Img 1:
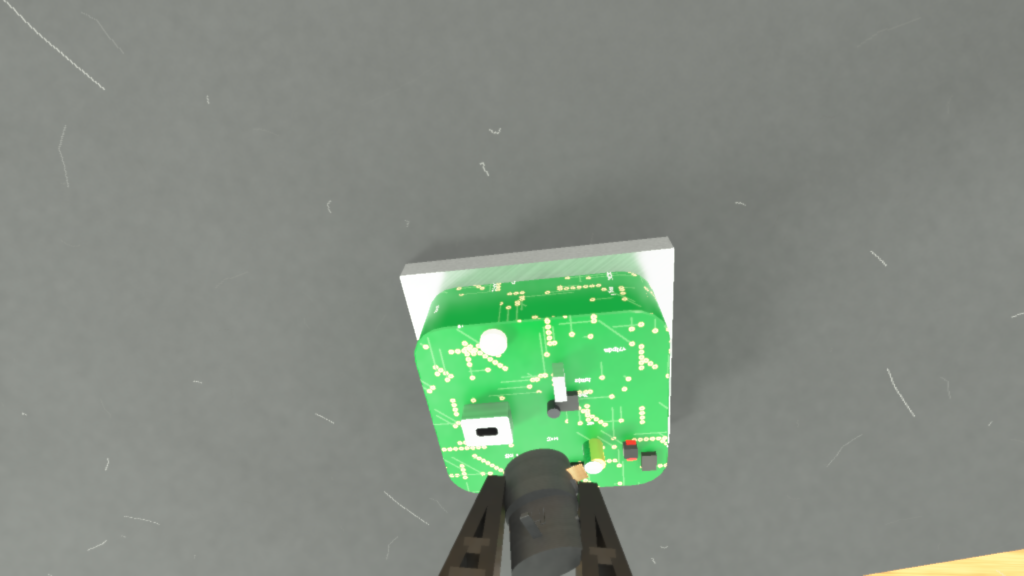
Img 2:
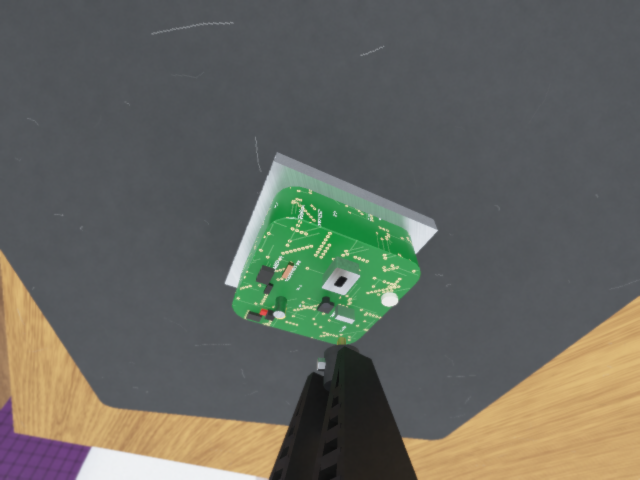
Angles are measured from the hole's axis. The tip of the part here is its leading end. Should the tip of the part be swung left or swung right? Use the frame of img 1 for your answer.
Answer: It should be swung right.
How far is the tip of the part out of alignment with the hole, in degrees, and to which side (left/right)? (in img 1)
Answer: 5 degrees, left
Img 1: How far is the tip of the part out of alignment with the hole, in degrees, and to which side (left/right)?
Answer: 5 degrees, left
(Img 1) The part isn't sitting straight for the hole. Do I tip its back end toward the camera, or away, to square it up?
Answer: Away
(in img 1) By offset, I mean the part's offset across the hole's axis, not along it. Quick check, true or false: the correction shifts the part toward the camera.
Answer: False
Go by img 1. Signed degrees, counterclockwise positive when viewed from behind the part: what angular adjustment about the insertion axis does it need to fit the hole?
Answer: -17
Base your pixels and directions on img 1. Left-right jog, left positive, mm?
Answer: 14 mm
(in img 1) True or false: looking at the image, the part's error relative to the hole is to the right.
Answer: True
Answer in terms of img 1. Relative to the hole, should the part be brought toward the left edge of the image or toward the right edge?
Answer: It should be brought toward the left edge.
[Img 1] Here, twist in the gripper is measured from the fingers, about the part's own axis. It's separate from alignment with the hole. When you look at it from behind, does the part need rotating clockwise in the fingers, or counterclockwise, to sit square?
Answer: clockwise
